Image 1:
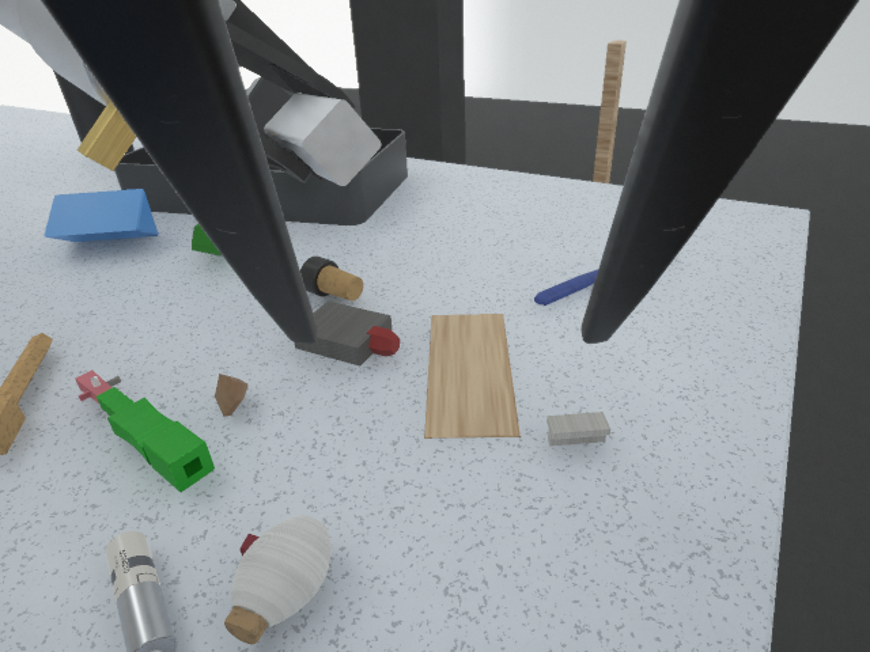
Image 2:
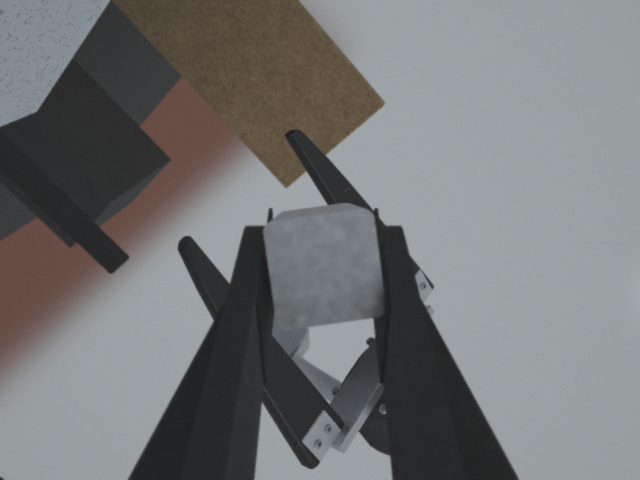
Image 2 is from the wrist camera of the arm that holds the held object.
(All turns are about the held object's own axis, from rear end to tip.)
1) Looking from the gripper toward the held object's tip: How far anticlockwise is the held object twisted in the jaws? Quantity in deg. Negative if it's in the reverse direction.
8
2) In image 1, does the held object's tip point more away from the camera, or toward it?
toward
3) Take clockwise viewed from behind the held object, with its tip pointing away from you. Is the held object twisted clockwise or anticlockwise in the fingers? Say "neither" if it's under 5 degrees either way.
anticlockwise
